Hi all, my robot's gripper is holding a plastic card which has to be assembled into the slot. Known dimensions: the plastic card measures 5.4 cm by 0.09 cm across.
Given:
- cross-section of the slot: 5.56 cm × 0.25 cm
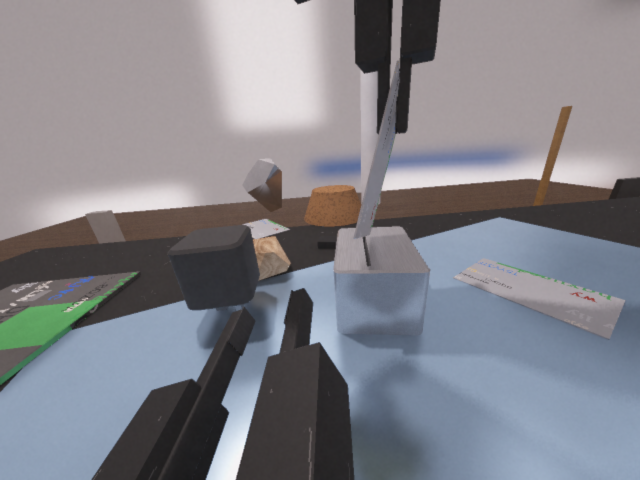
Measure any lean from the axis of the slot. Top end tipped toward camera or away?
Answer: away

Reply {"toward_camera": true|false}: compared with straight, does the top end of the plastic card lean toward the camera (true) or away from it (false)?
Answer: {"toward_camera": false}

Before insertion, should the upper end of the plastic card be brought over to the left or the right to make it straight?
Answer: left

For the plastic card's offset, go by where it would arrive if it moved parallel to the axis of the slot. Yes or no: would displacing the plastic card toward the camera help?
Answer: No

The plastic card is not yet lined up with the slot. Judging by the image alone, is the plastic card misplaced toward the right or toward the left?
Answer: Toward the left
